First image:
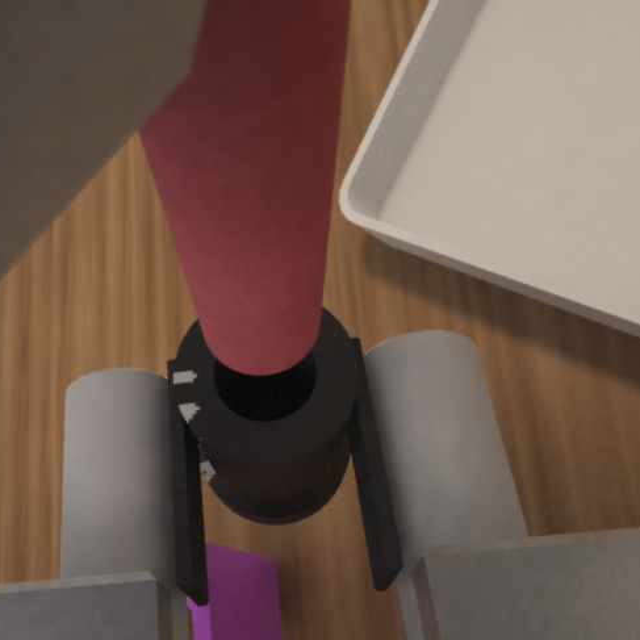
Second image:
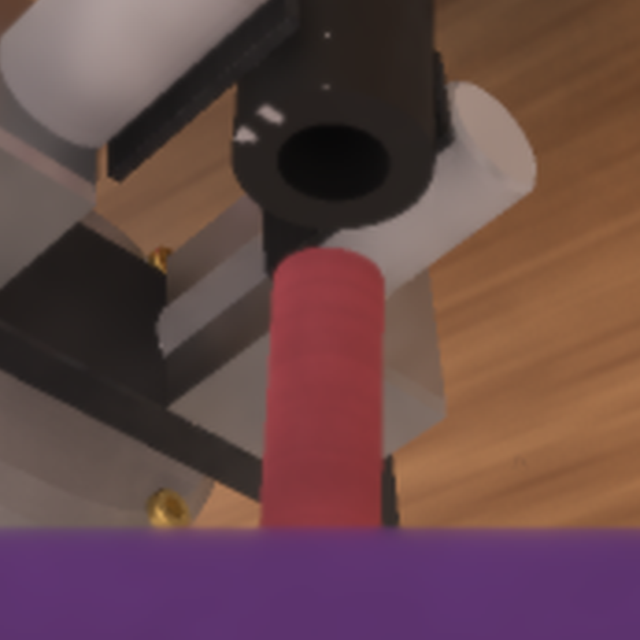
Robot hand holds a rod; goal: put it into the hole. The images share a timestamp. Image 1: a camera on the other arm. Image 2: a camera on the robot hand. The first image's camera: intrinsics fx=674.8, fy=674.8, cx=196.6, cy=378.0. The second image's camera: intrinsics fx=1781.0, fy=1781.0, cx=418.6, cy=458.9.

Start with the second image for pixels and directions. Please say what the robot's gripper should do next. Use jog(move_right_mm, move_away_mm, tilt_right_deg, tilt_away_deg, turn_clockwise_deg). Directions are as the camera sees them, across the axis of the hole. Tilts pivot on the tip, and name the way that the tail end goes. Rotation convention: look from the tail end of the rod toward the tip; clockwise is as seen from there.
jog(0.0, -0.3, 0, 0, 0)
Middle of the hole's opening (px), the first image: (264, 372)
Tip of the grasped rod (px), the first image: (260, 319)
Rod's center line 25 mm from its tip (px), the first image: (235, 86)
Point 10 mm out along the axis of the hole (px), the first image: (259, 331)
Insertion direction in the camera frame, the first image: [0.13, 0.32, 0.94]
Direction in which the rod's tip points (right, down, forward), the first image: [0.13, 0.32, 0.94]
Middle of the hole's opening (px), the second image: (333, 163)
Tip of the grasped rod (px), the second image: (329, 282)
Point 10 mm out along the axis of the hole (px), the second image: (330, 252)
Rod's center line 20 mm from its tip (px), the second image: (321, 486)
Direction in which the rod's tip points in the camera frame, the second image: [0.00, -0.84, 0.54]
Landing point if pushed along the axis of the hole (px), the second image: (333, 165)
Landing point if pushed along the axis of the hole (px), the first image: (266, 374)
